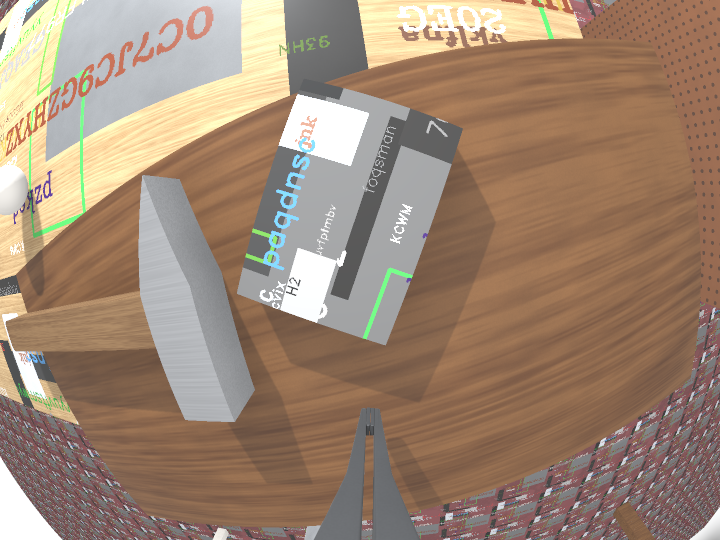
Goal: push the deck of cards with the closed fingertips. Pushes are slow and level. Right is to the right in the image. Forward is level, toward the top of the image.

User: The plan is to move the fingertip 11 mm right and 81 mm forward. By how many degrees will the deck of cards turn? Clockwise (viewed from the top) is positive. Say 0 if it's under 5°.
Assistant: -20

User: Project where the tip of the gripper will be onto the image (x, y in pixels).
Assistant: [398, 253]

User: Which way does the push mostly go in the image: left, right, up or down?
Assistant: up

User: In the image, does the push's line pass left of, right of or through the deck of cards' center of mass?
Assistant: Right of it

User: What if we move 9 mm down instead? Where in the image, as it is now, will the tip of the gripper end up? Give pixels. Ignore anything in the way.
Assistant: [370, 403]
